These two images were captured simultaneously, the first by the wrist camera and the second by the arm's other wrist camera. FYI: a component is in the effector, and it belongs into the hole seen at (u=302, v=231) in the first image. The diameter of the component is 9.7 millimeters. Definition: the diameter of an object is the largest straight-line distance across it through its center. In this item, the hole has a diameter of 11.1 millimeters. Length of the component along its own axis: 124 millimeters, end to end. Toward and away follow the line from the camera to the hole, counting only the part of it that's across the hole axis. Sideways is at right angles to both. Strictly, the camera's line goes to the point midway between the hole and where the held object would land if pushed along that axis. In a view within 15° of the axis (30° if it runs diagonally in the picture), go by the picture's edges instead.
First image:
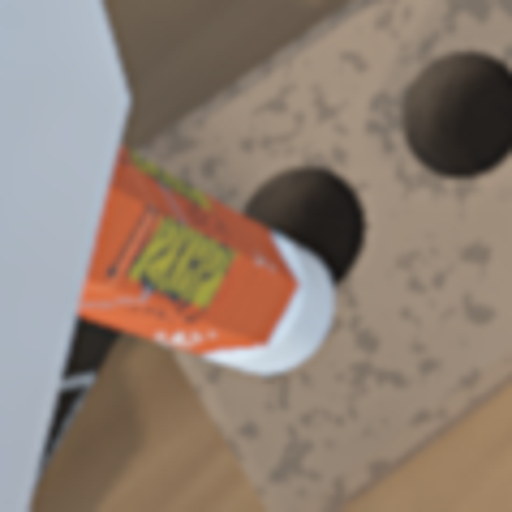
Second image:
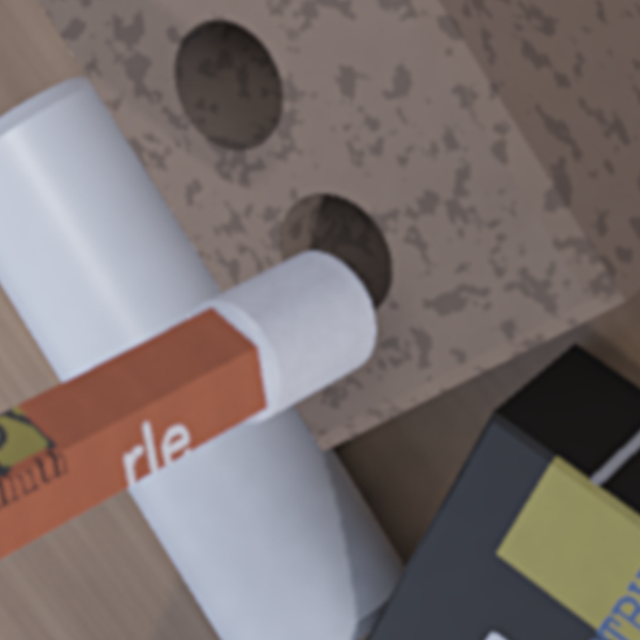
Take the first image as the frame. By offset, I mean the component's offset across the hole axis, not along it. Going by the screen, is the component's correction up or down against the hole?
The correction is up on the screen.

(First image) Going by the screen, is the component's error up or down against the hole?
The error is down on the screen.

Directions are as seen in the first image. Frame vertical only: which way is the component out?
Toward the bottom

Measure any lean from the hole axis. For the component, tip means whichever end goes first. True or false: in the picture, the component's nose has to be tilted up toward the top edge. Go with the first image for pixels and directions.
True

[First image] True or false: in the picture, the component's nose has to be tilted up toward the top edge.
True
